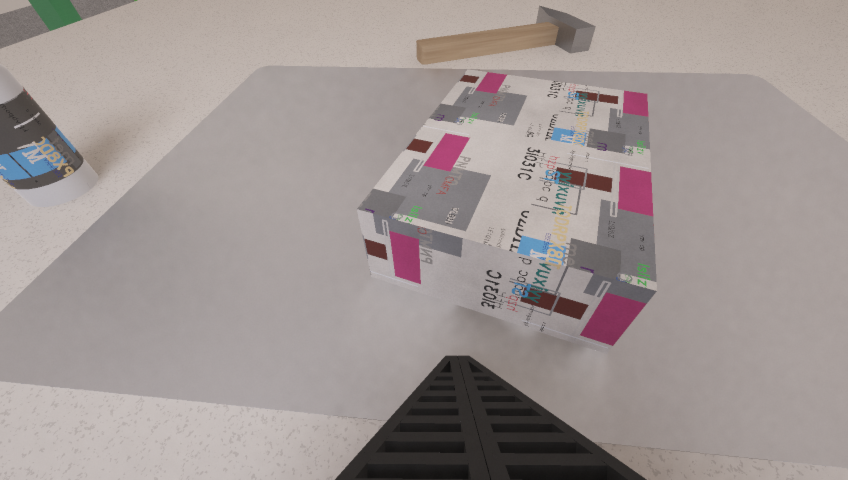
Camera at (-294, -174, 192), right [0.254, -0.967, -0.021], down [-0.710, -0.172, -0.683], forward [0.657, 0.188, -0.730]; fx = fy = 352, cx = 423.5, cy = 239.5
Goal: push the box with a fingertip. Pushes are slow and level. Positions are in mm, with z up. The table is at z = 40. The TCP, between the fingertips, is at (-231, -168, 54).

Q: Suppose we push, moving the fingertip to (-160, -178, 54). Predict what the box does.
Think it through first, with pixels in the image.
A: The push goes from (457, 360) to (501, 240).
In the image, it goes mostly up.
The center of mass is at (520, 177). Projected to the push's height, it's at (517, 191).
The push's line passes through the center of mass.
Pushing up, through the center of mass, slides it with almost no turn.
Answer: It slides along with almost no turn.
